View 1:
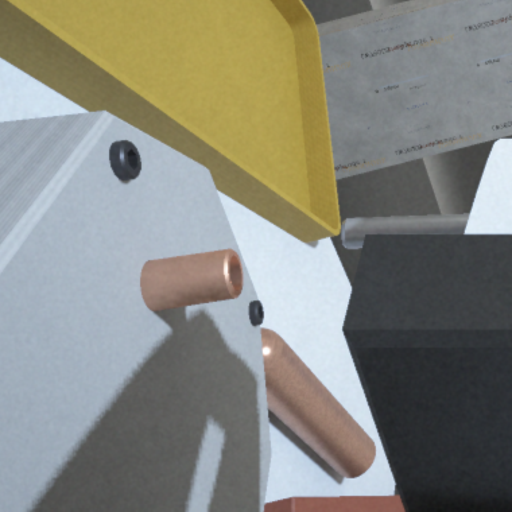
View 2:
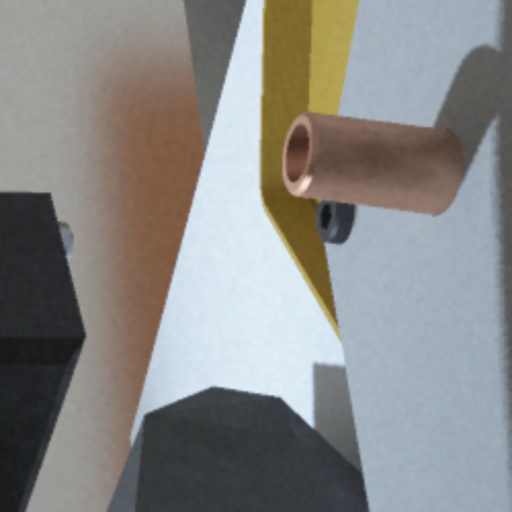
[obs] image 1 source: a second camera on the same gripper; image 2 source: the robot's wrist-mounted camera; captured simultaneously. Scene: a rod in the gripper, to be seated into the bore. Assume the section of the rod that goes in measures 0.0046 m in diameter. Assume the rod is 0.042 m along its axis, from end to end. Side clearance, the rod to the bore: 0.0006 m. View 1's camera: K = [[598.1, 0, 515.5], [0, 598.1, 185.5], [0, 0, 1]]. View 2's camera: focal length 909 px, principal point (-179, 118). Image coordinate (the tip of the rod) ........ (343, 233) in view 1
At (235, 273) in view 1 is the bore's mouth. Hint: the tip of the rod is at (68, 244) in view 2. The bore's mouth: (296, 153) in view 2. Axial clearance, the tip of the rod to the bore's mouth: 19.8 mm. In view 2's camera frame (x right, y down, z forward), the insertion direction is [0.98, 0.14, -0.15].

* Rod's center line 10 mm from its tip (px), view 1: (410, 230)
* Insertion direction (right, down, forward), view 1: [-0.98, 0.14, -0.15]
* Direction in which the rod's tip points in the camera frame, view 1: [-0.99, 0.03, -0.15]
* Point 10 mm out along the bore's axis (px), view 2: (191, 138)
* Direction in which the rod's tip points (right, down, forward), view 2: [0.99, 0.14, -0.04]
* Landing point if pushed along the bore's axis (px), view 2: (266, 275)
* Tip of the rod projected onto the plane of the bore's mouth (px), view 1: (204, 253)

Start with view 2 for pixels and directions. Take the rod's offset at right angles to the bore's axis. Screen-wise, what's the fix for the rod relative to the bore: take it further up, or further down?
Take it further up on the screen.

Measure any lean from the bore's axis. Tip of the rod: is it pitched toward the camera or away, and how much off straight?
Away, 6.1°

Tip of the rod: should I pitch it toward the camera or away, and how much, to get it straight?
Toward, 6.1°

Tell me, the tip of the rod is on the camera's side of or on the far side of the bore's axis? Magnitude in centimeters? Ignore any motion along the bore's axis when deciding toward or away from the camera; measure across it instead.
0.41 cm to the far side
